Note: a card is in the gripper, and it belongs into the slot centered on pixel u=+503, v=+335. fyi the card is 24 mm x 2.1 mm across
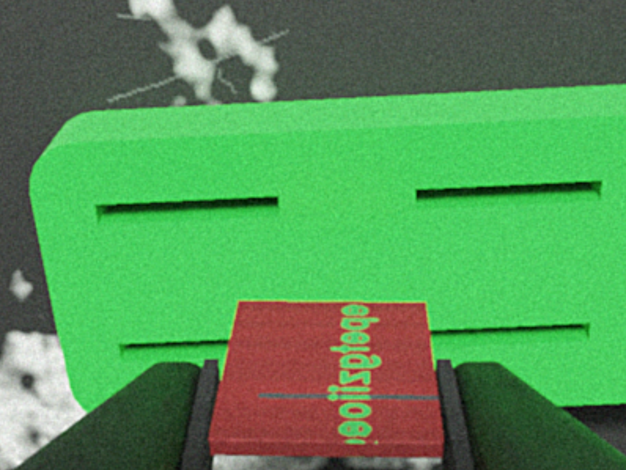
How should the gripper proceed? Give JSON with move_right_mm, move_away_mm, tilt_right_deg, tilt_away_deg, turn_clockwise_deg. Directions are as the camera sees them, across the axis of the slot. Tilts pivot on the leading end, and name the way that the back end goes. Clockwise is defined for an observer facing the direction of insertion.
{"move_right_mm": 22.1, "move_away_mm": 15.6, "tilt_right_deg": 1, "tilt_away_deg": -1, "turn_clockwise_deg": -3}
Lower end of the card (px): (331, 307)
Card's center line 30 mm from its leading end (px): (326, 438)
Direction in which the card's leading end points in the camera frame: [0.02, -0.52, 0.86]
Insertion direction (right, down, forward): [0.00, -0.50, 0.86]
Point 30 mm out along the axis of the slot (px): (538, 451)
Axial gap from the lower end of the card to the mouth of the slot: 13.4 mm
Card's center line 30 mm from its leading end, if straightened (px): (332, 435)
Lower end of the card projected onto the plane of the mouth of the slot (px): (331, 265)
